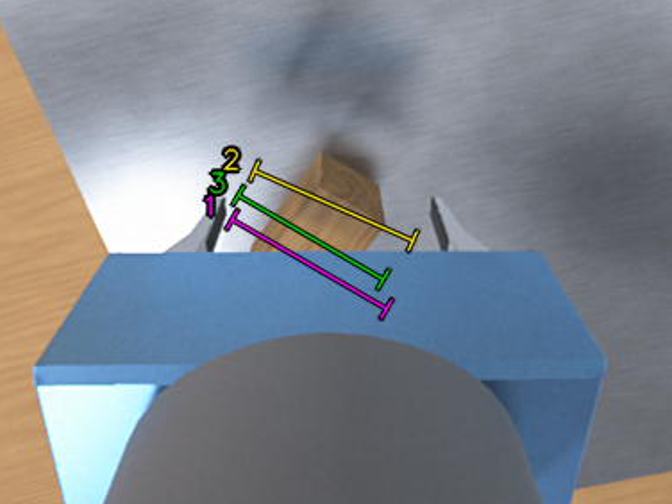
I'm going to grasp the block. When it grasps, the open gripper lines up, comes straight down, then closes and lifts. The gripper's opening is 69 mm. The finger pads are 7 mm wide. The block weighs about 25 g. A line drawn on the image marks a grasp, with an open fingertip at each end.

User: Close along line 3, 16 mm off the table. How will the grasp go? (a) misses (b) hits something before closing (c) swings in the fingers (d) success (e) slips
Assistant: d
